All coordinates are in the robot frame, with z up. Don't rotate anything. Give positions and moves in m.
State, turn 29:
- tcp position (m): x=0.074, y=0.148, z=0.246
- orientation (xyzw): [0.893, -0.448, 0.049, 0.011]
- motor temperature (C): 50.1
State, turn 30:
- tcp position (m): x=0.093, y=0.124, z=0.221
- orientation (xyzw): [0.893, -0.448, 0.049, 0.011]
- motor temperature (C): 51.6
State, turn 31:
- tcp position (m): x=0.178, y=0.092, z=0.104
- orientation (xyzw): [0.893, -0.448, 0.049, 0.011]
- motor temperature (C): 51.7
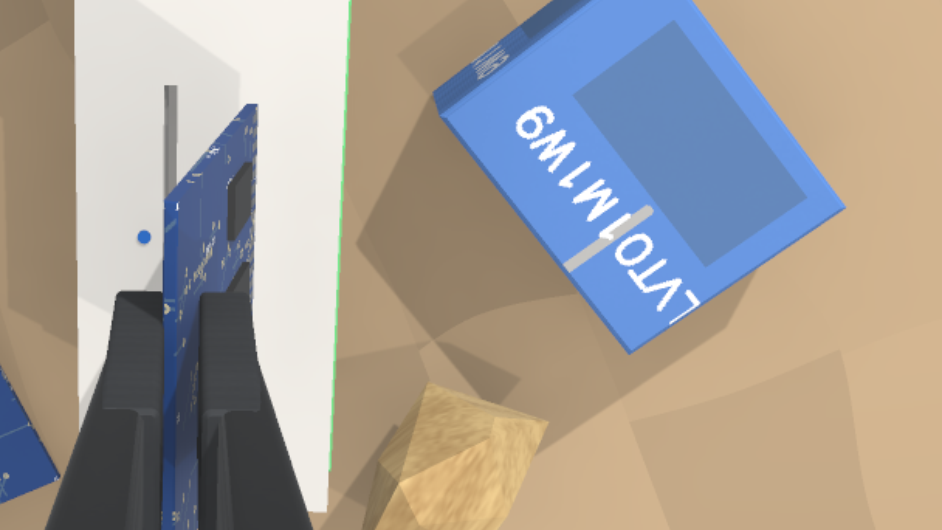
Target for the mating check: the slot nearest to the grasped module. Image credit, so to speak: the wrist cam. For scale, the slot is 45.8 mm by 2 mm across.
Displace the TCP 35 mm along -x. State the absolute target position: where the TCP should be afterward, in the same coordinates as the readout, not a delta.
x=0.143, y=0.092, z=0.104
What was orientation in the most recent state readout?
[0.893, -0.448, 0.049, 0.011]
